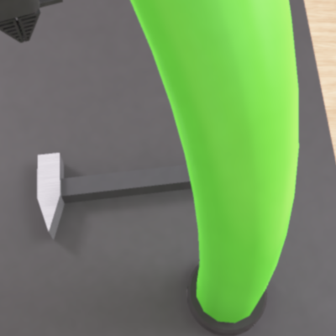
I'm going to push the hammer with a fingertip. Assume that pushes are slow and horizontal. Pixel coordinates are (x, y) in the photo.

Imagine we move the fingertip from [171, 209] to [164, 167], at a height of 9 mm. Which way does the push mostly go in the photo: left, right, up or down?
up

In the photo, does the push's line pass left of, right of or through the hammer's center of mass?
Right of it

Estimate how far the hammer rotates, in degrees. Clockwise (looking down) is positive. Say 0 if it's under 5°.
-14
